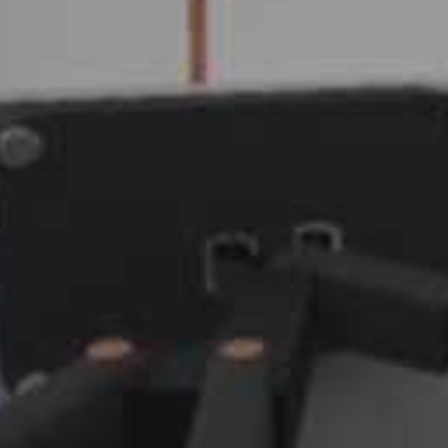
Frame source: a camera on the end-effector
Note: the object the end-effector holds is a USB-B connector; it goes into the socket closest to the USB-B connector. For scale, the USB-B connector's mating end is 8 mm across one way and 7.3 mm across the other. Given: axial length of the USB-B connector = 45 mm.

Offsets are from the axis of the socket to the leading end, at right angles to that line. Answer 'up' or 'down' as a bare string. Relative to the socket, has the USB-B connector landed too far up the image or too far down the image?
up
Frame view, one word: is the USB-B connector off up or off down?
up
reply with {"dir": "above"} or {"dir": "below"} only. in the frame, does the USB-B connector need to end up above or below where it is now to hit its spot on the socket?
{"dir": "below"}
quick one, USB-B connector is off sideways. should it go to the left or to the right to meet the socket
to the right
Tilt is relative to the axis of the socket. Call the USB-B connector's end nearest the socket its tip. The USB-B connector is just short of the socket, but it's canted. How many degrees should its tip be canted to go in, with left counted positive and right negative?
-34.5°
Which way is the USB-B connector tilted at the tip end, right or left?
Left
